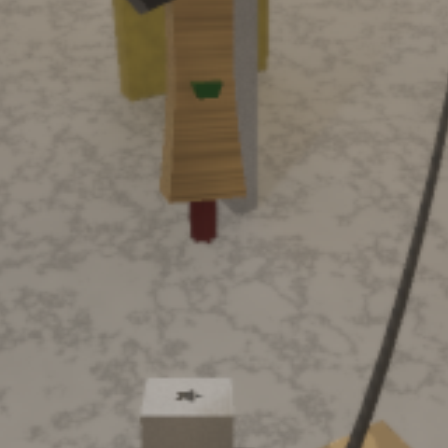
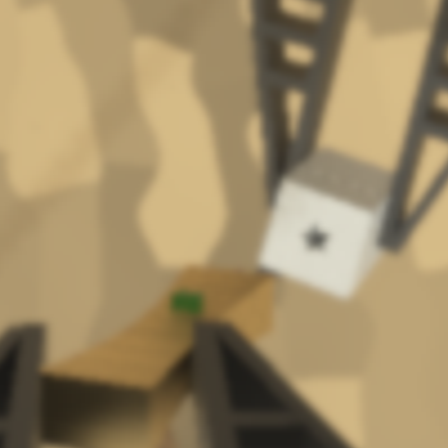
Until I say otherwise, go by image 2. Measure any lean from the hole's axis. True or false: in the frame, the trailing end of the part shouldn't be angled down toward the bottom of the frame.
False

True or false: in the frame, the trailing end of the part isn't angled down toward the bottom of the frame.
True

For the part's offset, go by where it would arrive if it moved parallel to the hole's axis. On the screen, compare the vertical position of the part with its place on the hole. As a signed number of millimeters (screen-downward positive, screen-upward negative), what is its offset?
-2.2 mm

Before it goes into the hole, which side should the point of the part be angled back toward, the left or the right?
It should be angled back toward the right.

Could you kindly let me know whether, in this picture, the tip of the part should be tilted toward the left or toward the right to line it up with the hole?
The tip should be tilted toward the right.

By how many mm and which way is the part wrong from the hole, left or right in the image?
2.1 mm left

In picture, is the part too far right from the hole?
No

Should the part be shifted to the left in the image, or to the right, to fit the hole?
It should be shifted to the right.
